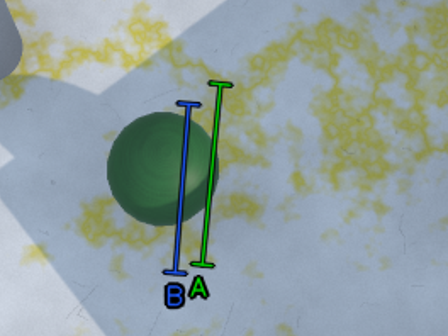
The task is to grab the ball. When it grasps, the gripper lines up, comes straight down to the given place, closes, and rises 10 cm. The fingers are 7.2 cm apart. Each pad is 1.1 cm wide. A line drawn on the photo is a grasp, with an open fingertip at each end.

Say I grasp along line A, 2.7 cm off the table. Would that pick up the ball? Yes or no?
No
